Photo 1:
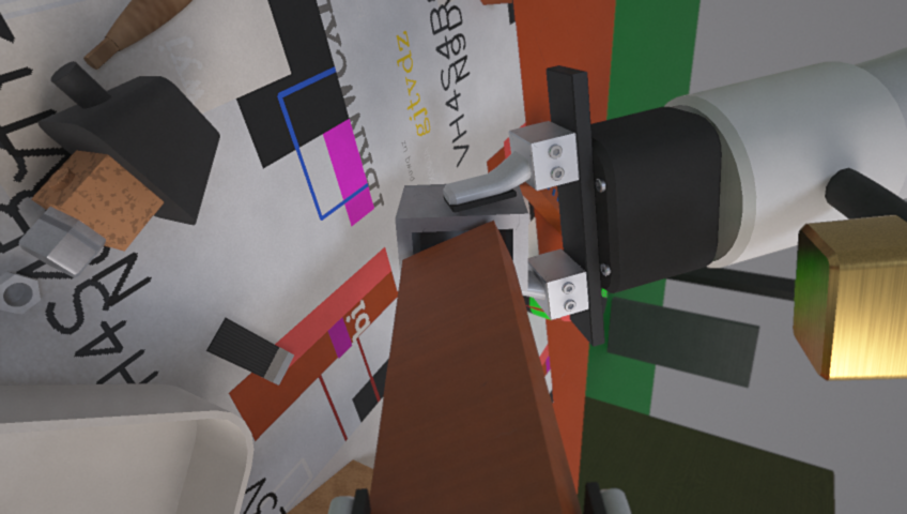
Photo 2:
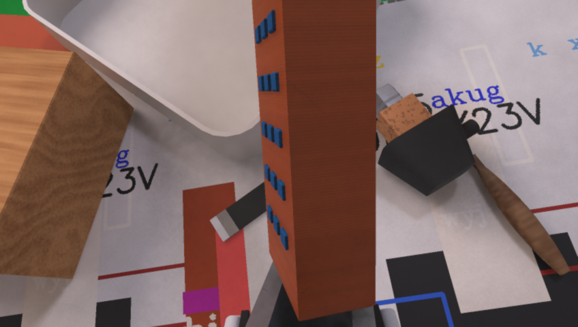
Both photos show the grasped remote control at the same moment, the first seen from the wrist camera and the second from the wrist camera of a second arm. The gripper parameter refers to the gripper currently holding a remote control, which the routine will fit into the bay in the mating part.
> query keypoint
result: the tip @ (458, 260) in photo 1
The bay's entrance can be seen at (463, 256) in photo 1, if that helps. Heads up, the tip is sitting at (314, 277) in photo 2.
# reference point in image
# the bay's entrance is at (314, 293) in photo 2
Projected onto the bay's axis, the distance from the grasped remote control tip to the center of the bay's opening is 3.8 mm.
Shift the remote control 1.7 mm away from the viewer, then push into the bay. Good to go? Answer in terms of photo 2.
Not yet. That move goes the wrong way. Roll the remote control 23 degrees clockwise, as seen from its rear end. Shift the remote control 1.7 mm toward the viewer. Then slide it straight in.
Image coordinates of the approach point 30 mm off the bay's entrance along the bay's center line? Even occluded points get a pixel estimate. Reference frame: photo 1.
(464, 296)
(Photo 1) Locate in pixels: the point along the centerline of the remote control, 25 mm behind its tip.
(461, 296)
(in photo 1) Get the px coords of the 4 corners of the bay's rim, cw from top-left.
(411, 232), (513, 228), (513, 278), (415, 282)
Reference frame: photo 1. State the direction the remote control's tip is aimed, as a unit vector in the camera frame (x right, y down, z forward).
[-0.02, -0.44, 0.90]
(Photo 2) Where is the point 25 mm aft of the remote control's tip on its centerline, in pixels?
(311, 191)
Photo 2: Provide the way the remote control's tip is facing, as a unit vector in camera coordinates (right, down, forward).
[0.05, 0.97, 0.22]
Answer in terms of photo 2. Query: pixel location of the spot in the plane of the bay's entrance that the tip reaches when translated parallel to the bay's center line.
(314, 290)
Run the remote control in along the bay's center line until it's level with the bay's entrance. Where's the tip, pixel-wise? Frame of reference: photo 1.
(458, 256)
